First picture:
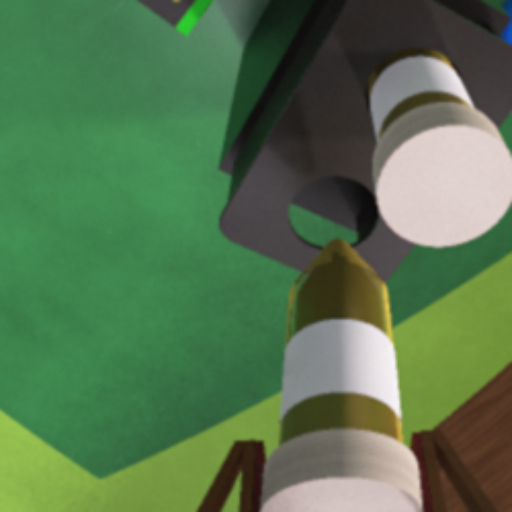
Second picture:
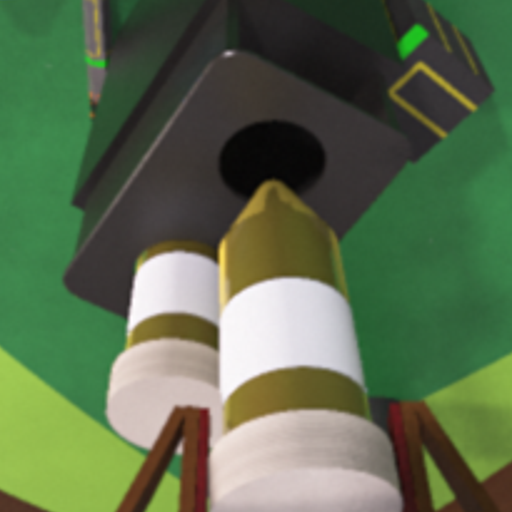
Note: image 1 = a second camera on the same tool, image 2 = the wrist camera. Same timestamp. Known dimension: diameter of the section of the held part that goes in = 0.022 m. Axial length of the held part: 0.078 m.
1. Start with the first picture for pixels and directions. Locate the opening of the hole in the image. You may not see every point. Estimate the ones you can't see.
[333, 215]
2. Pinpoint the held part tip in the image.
[337, 247]
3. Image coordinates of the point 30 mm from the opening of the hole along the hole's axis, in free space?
[339, 288]
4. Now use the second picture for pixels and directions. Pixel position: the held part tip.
[272, 191]
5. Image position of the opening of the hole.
[272, 164]
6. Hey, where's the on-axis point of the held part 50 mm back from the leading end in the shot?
[291, 375]
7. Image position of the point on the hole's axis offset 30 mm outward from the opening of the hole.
[277, 255]
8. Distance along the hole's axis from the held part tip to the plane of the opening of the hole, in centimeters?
1.19 cm
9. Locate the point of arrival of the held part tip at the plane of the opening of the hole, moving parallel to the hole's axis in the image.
[271, 158]
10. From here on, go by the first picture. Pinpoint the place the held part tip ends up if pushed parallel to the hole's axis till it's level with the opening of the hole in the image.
[335, 220]
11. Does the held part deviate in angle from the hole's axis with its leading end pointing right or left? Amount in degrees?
right, 2 degrees
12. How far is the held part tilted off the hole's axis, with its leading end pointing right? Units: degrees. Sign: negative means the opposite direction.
2
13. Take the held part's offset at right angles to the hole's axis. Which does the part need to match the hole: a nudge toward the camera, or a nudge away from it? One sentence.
It needs a nudge toward the camera.
